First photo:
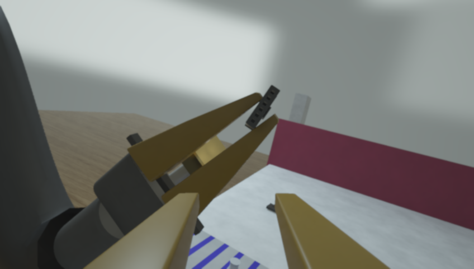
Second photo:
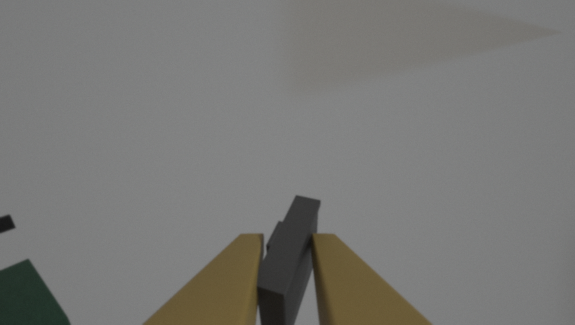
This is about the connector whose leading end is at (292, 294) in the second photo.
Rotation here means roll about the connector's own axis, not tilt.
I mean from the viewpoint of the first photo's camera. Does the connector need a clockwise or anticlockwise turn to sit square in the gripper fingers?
Clockwise

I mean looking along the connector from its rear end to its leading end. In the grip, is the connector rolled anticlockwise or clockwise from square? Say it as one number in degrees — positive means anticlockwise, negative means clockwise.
-19

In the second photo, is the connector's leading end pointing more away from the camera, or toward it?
Away
